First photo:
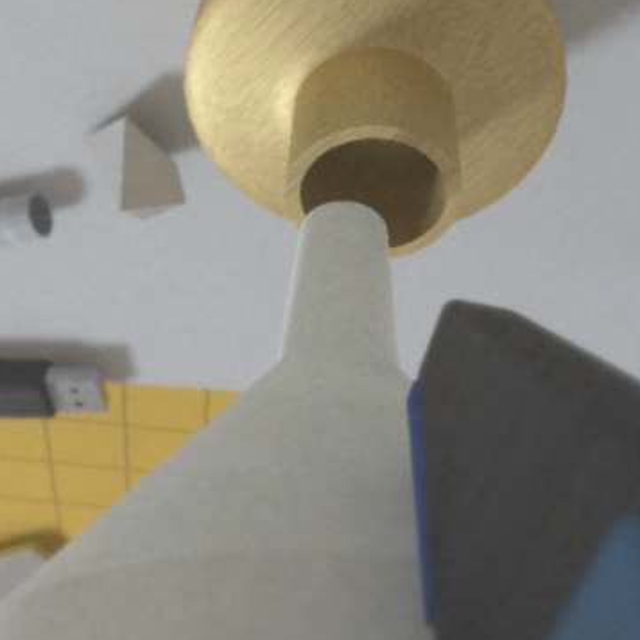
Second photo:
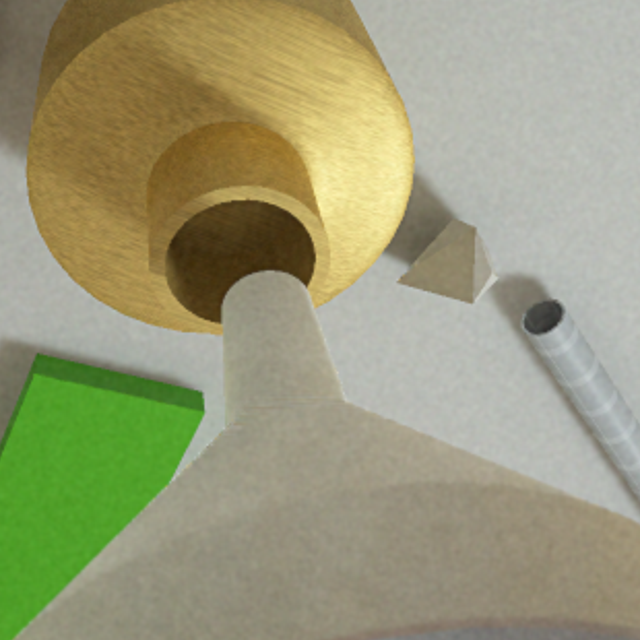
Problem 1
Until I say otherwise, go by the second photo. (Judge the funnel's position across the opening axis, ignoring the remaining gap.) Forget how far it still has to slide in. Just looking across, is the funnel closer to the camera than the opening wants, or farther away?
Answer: farther away
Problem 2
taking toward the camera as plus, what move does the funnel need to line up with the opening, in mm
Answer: +3.3 mm
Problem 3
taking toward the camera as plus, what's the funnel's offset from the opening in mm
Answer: -3.3 mm
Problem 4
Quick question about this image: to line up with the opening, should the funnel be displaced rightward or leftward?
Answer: It should be displaced leftward.
